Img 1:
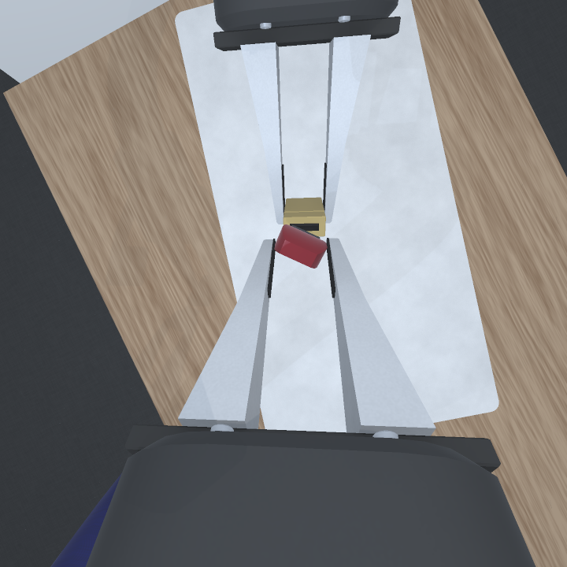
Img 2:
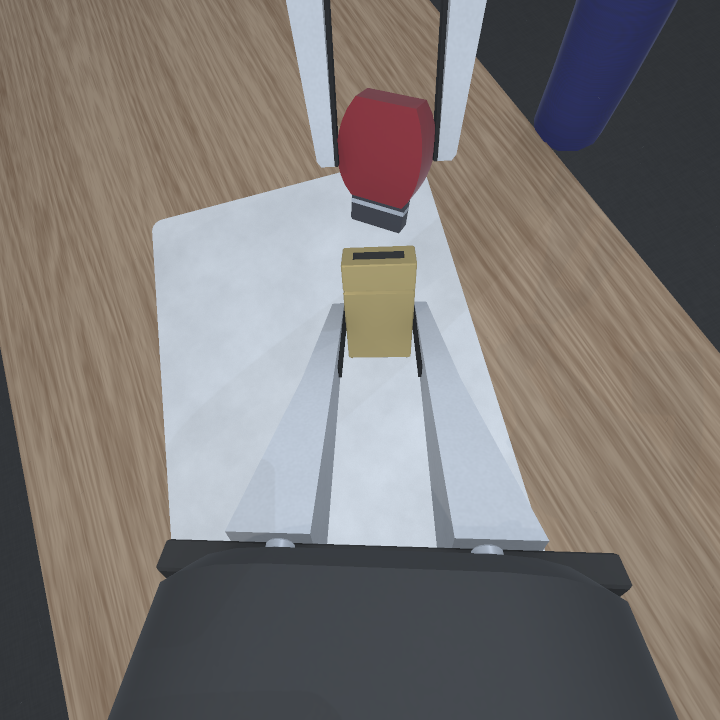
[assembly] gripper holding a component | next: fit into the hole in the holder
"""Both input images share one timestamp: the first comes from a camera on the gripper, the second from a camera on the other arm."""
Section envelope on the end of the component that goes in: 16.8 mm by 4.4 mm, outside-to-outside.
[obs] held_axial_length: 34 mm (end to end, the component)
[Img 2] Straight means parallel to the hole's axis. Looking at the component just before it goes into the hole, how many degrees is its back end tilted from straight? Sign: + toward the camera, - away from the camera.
+6°
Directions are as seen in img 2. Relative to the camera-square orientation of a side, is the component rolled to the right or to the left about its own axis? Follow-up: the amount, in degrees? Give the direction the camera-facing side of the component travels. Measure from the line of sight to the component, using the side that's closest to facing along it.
21 deg left
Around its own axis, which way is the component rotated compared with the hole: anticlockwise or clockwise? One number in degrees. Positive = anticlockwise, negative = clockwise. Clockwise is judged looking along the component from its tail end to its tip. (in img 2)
-24
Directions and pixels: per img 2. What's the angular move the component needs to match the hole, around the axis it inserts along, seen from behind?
24 degrees counterclockwise
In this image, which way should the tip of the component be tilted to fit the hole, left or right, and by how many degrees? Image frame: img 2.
Right, 6 degrees
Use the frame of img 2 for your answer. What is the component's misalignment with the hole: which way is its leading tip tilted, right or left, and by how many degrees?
Left, 6 degrees
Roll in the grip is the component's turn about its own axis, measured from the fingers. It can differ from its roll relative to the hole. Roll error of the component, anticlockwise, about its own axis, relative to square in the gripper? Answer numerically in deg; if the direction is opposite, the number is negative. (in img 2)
-25
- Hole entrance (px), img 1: (304, 227)
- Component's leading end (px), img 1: (304, 234)
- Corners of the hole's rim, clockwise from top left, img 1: (289, 223), (319, 223), (318, 230), (289, 231)
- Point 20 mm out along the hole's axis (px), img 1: (304, 240)
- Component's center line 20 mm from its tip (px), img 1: (301, 245)
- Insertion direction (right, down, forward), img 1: [0.08, -0.51, 0.85]
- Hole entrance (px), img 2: (378, 255)
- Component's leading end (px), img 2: (378, 222)
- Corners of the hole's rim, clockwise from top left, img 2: (353, 252), (403, 250), (404, 258), (352, 259)
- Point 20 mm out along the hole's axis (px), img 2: (377, 194)
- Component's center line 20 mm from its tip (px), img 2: (384, 156)
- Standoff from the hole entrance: 11.2 mm
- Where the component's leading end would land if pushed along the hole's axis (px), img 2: (378, 255)
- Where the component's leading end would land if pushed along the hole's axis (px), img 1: (304, 227)
